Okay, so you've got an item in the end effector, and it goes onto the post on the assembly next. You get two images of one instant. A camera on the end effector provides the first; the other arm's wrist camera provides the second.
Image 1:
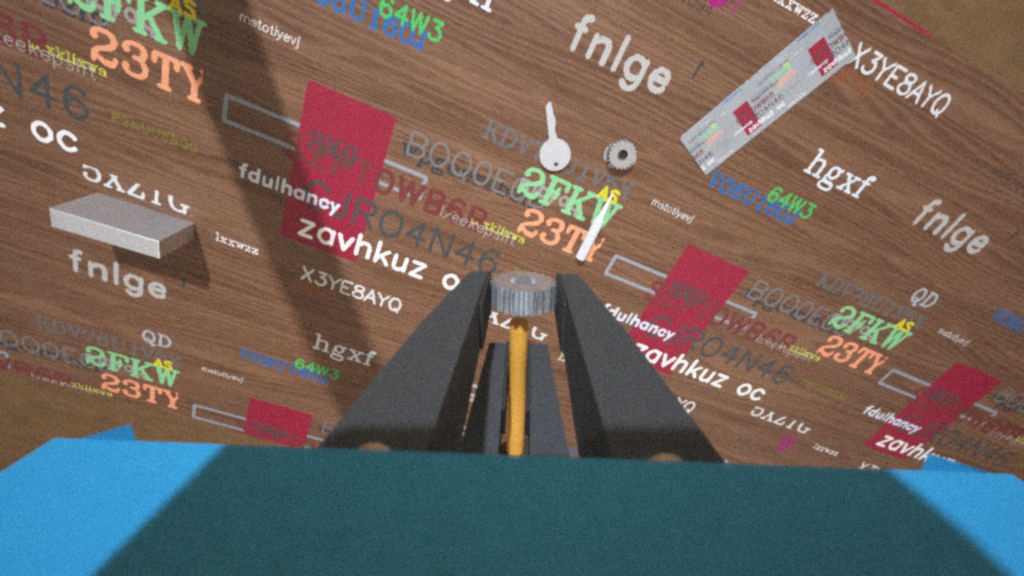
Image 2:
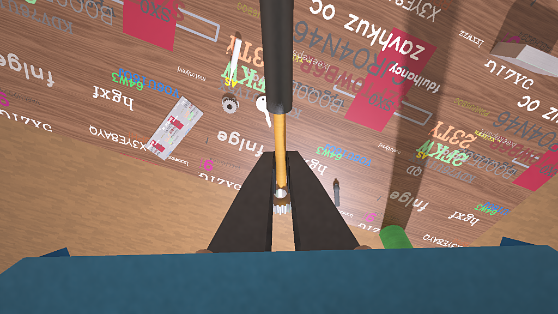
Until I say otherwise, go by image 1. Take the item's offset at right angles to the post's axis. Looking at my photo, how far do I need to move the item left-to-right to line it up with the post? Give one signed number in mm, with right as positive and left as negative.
-1.0 mm
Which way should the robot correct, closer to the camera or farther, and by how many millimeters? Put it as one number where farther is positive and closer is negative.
+1.5 mm
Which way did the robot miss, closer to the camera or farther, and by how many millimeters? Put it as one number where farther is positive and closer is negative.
-1.5 mm
